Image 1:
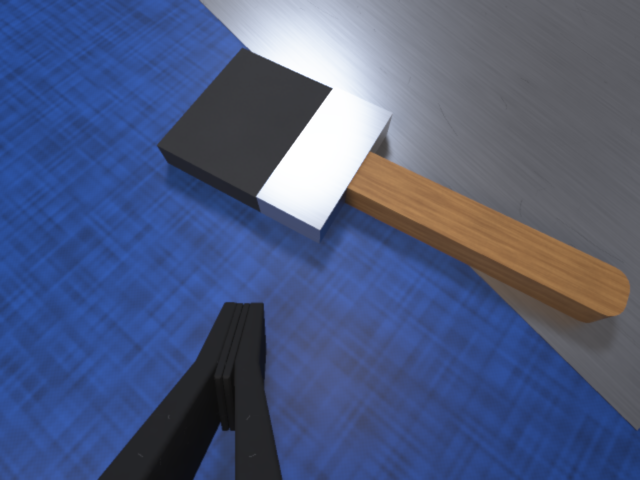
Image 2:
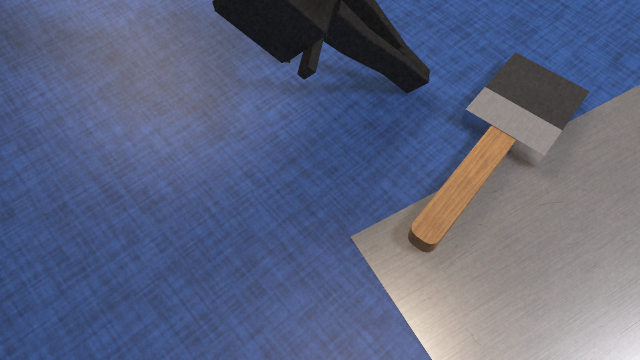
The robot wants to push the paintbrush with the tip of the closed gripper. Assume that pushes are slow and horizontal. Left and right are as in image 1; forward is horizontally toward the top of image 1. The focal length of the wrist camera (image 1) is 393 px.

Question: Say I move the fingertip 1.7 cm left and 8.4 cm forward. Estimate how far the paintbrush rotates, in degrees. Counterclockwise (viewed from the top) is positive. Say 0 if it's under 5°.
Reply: -18
